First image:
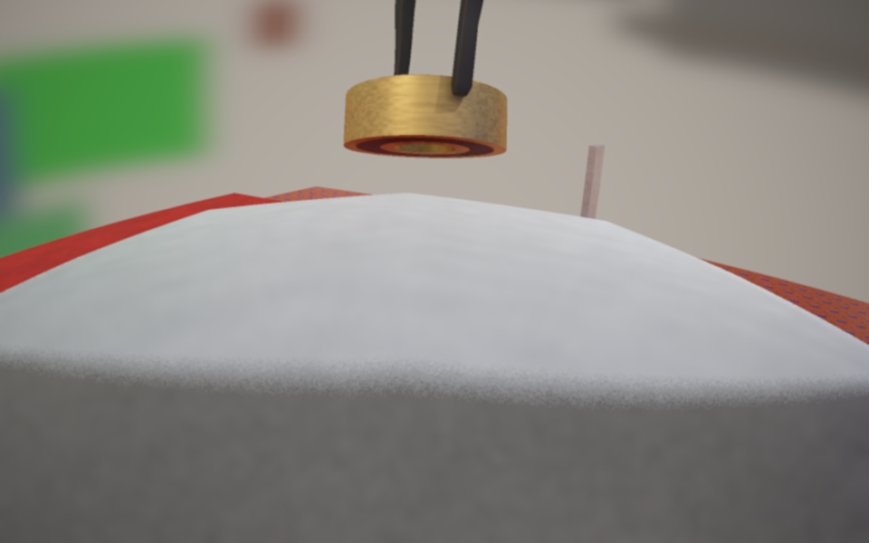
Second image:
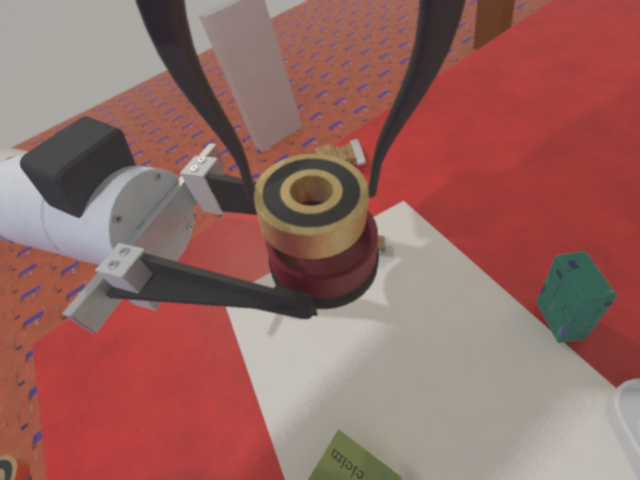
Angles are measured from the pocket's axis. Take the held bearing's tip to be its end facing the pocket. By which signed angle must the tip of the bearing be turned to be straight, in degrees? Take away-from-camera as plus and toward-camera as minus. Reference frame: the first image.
+3°
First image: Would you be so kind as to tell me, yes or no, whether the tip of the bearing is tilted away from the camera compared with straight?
No
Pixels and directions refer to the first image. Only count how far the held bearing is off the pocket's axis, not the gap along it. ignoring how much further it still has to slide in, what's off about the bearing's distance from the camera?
it's too close
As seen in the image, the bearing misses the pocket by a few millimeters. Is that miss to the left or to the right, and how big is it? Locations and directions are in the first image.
To the right, 4.1 mm
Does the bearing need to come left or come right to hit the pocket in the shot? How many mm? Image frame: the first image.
Left, 4.1 mm
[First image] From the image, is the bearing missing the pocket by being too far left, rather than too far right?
No
